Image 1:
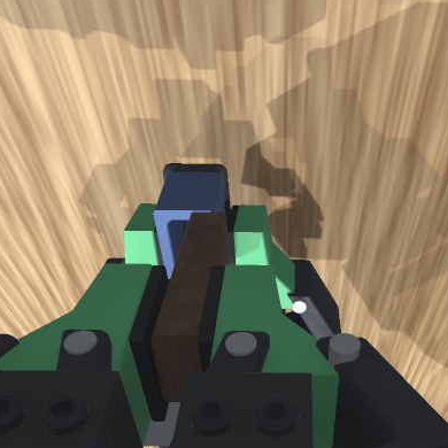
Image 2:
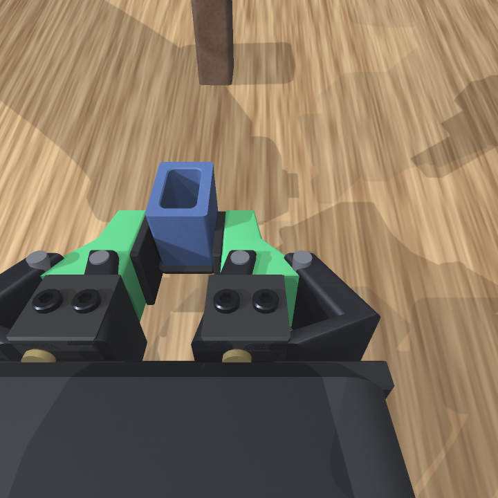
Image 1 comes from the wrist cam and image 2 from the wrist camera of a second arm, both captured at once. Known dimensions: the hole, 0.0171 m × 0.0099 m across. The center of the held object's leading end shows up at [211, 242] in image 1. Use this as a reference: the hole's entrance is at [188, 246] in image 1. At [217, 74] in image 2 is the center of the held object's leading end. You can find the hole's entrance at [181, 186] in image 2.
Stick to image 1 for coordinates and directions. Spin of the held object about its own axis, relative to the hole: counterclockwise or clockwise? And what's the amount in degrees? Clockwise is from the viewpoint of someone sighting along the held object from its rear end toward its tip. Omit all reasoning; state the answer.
0°

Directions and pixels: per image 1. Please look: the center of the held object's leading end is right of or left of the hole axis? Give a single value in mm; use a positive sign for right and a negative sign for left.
5.2

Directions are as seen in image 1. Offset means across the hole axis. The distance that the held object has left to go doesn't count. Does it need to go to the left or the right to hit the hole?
left

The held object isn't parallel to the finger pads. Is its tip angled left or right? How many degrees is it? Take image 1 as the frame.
1° left

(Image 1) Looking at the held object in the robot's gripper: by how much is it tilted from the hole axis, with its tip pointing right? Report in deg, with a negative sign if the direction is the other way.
1

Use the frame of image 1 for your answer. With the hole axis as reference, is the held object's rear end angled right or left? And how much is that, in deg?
1° left

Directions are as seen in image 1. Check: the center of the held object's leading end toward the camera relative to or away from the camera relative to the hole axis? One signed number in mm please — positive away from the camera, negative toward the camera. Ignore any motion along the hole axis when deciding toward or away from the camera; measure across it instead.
-19.7

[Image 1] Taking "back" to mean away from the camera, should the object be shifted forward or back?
back

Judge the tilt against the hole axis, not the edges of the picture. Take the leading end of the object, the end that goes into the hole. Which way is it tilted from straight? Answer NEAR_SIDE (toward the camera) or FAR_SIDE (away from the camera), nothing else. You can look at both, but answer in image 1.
FAR_SIDE

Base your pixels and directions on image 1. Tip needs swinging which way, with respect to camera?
Toward the camera.

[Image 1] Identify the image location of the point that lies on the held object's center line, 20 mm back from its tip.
[199, 291]

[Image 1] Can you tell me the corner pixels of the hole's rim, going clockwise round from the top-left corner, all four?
[166, 220], [202, 221], [209, 271], [175, 270]

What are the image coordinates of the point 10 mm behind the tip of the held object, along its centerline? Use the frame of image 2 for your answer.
[214, 28]

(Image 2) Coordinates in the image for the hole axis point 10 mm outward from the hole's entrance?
[175, 156]

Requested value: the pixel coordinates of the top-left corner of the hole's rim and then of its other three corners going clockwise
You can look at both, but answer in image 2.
[168, 168], [201, 168], [195, 207], [158, 207]

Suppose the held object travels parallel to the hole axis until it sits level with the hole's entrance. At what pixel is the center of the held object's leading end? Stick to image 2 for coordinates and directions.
[223, 151]

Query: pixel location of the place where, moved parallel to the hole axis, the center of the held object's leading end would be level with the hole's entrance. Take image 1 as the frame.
[221, 192]

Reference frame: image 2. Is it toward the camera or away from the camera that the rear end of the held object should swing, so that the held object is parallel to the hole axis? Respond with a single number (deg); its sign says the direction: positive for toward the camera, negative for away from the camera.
5

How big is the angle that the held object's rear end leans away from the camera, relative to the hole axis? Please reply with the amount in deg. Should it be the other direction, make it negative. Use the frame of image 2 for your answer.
5

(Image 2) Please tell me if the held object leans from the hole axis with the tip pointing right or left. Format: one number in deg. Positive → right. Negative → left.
-1

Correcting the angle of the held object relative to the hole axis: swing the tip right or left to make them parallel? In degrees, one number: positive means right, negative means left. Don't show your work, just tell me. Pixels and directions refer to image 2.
1
